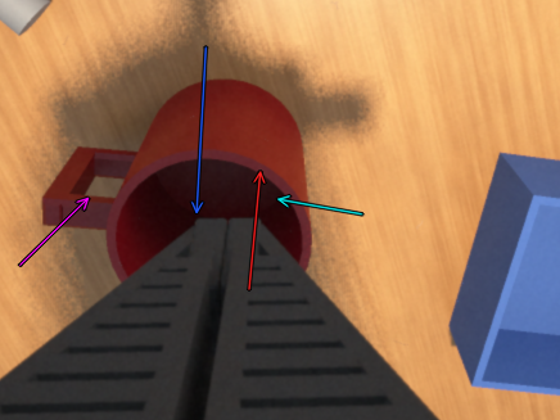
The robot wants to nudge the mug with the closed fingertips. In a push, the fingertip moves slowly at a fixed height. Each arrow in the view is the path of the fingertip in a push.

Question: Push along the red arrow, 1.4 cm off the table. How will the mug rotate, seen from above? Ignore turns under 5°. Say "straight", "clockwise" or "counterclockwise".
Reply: counterclockwise

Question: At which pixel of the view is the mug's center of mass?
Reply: (205, 185)

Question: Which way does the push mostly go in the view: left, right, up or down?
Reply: up

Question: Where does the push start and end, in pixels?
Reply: From (249, 289) to (260, 172)
